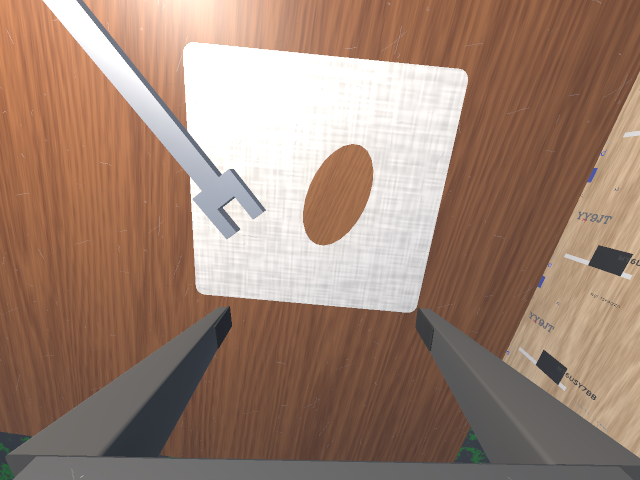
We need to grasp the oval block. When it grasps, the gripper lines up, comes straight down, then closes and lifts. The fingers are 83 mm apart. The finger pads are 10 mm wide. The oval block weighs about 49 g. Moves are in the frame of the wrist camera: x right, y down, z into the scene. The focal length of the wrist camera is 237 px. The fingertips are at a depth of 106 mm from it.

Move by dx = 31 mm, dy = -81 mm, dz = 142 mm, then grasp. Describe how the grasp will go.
A finger hits the oval block on the way in.
